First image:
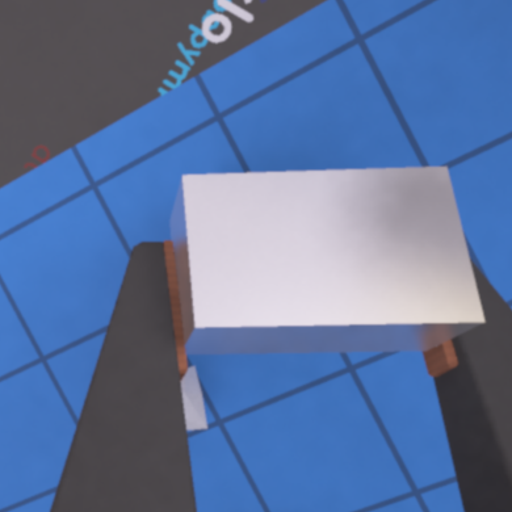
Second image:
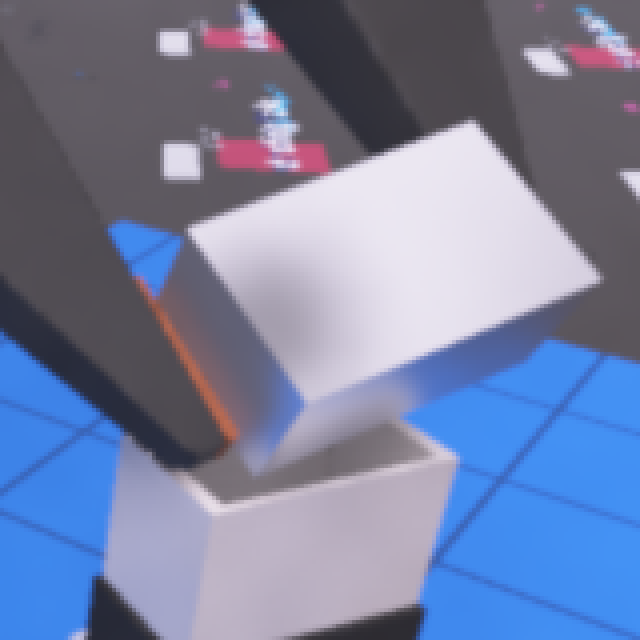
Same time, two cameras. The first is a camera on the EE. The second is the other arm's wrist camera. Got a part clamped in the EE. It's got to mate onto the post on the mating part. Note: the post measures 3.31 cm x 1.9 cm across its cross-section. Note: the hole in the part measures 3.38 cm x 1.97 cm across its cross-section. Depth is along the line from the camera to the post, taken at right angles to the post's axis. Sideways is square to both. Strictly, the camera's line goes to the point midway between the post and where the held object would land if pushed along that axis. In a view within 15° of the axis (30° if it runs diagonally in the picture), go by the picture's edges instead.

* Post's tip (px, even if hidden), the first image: x=316, y=262
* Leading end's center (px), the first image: x=291, y=283
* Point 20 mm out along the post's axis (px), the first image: x=338, y=283
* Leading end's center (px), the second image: x=336, y=340
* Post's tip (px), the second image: x=288, y=444
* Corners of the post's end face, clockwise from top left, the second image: x=121, y=431, x=352, y=384, x=459, y=457, x=212, y=514
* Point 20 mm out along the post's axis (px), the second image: x=321, y=285
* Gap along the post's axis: 0.0117 m
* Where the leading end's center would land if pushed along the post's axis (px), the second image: x=316, y=429
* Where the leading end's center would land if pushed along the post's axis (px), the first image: x=283, y=271
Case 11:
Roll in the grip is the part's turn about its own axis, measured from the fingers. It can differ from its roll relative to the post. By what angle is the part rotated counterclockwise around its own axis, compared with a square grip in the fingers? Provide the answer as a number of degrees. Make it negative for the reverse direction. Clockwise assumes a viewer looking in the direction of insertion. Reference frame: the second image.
-1
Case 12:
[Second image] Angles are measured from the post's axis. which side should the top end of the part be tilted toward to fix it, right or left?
left
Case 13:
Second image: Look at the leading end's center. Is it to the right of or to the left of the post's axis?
Right
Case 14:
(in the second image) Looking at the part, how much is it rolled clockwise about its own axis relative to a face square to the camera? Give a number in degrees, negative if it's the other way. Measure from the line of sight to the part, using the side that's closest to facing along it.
29
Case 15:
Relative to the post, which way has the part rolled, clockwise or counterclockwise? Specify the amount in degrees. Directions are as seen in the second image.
5° counterclockwise
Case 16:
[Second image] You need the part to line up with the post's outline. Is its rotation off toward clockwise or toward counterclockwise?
It's off toward counterclockwise.
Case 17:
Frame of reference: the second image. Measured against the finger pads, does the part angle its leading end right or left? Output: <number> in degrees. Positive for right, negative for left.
-2
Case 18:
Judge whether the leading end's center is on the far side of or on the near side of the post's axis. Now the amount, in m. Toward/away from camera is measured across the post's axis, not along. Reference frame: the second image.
0.0049 m to the far side
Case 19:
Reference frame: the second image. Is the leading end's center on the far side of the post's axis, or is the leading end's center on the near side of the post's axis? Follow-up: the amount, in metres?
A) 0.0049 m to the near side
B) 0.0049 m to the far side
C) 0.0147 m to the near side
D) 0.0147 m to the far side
B
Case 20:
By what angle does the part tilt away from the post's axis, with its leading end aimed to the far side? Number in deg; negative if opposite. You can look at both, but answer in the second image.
29
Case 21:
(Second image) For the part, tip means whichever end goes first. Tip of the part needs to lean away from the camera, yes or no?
No
